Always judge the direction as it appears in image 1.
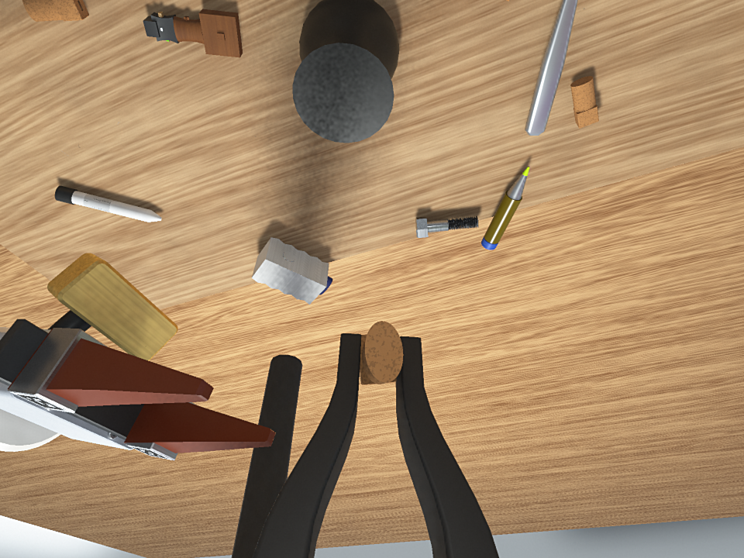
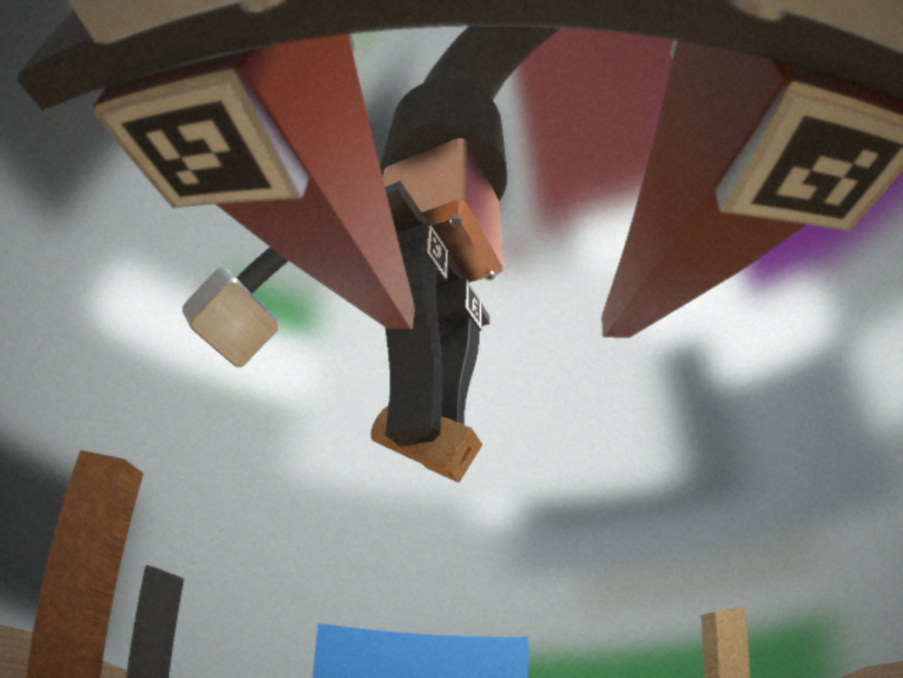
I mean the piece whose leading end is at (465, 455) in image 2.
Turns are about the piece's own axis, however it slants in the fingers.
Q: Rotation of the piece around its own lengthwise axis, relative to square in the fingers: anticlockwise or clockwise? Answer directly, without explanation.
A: anticlockwise
